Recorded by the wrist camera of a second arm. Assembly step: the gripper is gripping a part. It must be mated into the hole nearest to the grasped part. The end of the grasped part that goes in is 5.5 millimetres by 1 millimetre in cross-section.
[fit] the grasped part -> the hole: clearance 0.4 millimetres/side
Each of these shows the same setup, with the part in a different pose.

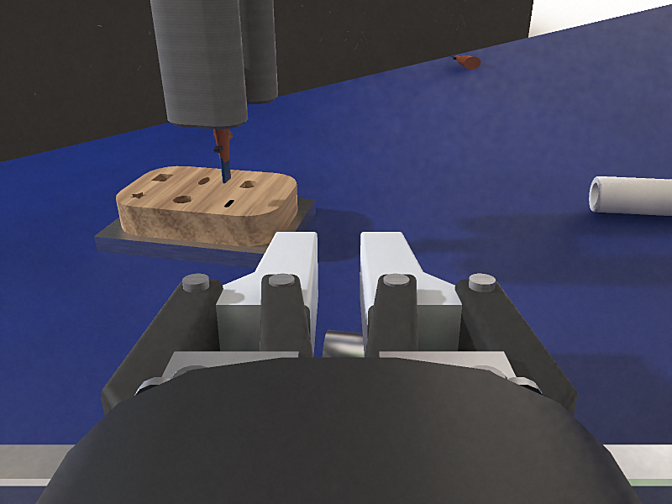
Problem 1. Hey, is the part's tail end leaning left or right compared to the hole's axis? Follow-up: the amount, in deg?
0°

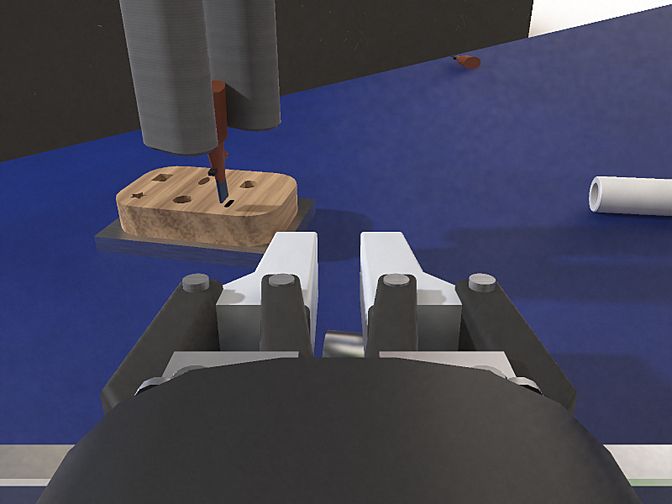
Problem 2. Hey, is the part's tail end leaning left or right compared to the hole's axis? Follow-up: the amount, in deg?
3° left

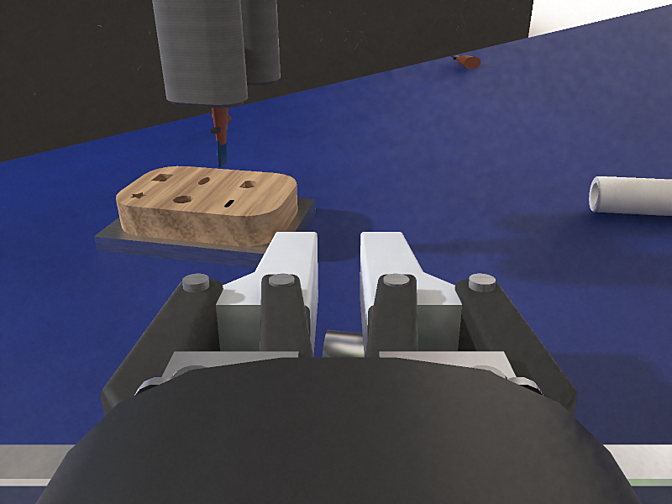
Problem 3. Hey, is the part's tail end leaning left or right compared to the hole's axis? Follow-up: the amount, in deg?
4° right

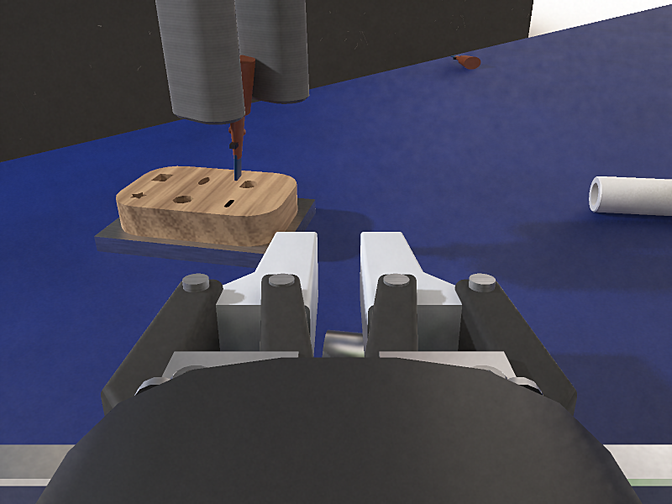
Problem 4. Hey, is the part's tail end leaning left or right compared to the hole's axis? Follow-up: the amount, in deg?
4° right

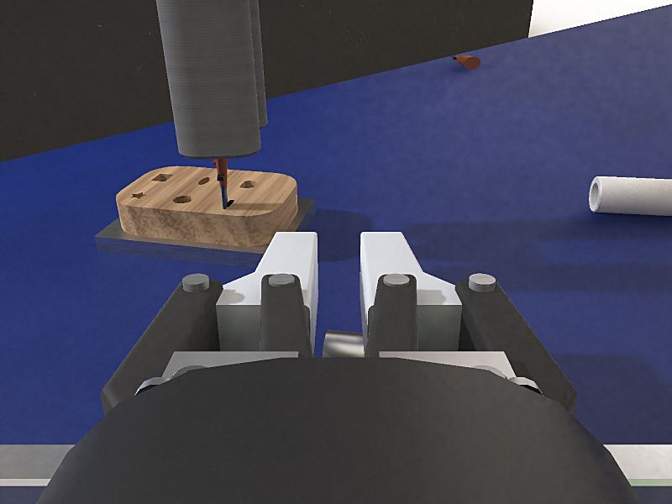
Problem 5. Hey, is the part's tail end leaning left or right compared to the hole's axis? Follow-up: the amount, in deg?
1° right

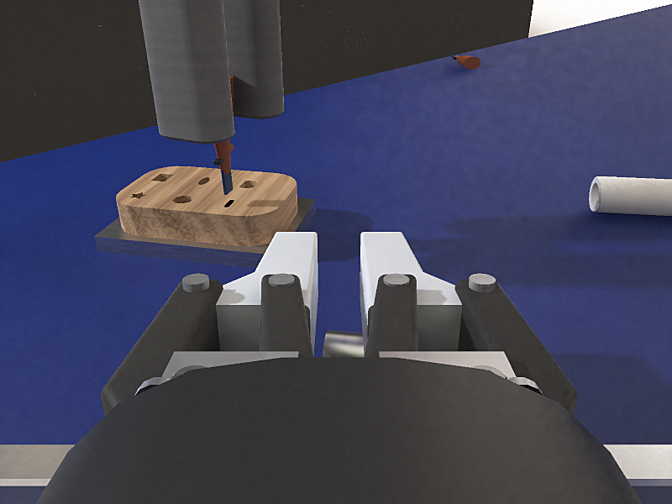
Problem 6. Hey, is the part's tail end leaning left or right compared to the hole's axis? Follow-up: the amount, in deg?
1° left

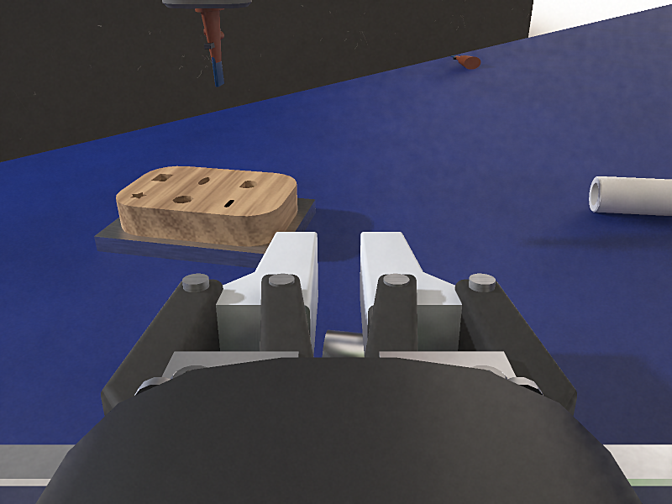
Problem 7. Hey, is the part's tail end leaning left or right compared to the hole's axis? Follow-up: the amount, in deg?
2° left

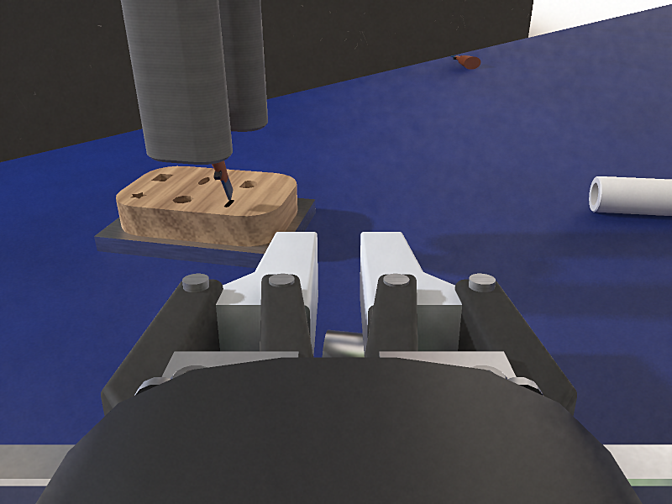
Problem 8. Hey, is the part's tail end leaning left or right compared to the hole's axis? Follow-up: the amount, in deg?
12° left
